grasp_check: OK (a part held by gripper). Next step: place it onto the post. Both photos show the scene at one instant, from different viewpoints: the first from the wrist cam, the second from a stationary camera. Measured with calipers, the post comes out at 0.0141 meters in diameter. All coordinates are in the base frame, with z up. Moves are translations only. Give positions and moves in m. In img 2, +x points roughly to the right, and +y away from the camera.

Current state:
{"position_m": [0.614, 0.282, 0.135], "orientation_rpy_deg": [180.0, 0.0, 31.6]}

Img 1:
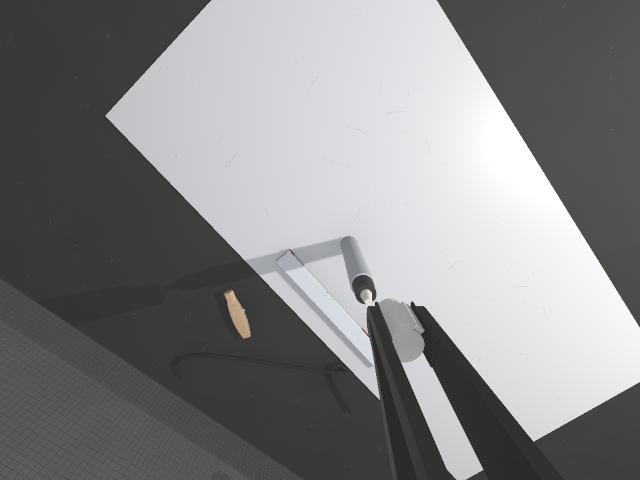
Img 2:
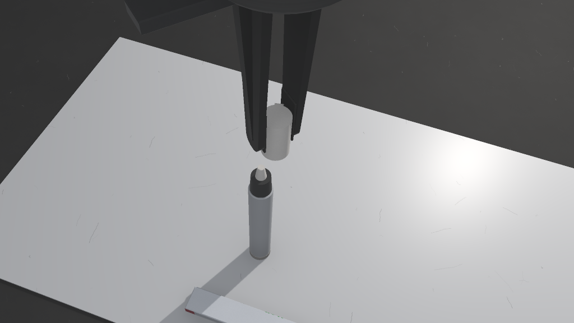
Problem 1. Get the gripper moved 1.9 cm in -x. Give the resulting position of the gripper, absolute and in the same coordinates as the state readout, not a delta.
[0.595, 0.282, 0.135]

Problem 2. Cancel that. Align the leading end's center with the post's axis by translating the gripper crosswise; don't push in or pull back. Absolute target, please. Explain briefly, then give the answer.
Now at [0.614, 0.282, 0.135]
Move by [-0.008, -0.005, 0.000]
x: 0.614 - 0.008 = 0.606
y: 0.282 - 0.005 = 0.277
z: 0.135 + 0.000 = 0.135
Answer: [0.606, 0.277, 0.135]
